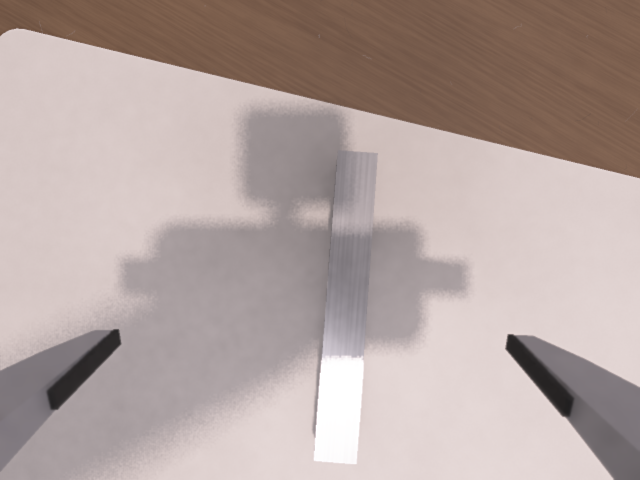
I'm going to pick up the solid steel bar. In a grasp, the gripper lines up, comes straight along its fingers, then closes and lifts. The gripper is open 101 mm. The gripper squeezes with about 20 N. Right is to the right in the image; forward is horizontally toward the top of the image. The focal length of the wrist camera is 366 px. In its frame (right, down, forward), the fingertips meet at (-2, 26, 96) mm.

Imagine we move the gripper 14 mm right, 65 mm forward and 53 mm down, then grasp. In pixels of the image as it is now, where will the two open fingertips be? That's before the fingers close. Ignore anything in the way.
(228, 154) and (469, 156)

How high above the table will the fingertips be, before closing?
27 mm

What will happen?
The fingers miss it, and close on air.

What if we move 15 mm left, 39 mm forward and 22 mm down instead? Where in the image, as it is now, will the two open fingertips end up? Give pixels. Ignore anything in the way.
(116, 203) and (421, 206)

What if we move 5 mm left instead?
(100, 338) and (485, 342)
